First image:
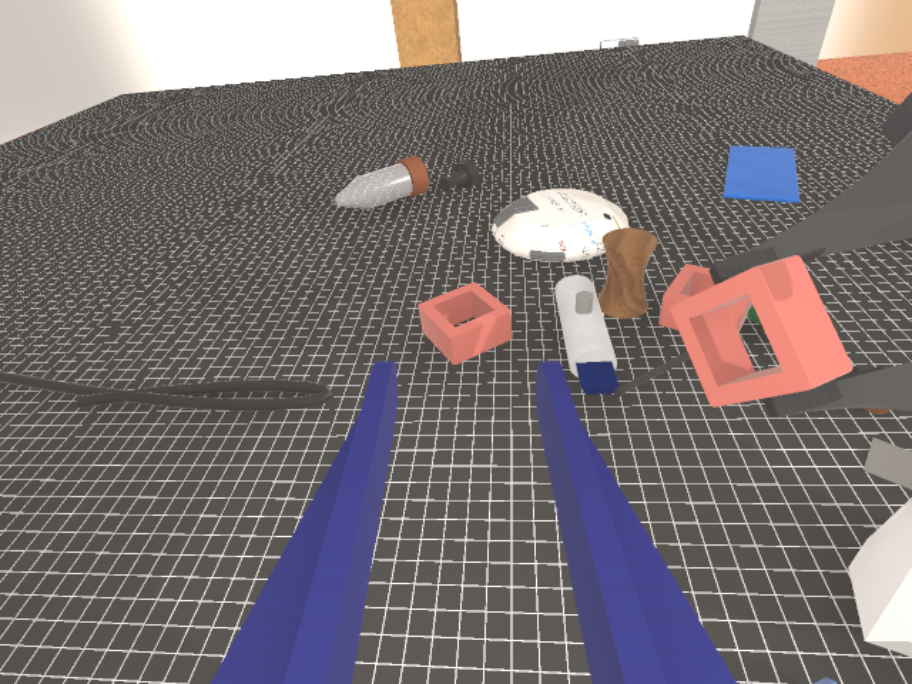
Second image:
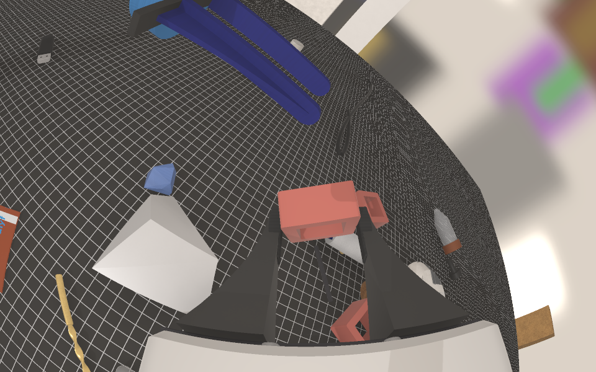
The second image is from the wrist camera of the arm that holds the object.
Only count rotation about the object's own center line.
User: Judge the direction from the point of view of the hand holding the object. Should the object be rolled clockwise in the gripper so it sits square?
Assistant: Yes

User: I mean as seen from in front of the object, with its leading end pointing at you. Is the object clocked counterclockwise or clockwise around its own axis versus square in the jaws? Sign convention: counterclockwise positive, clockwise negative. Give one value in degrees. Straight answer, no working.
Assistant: -5

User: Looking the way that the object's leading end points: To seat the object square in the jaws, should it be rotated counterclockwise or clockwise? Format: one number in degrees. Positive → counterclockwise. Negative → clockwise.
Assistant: -5

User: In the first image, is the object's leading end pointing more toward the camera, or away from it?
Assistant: Toward
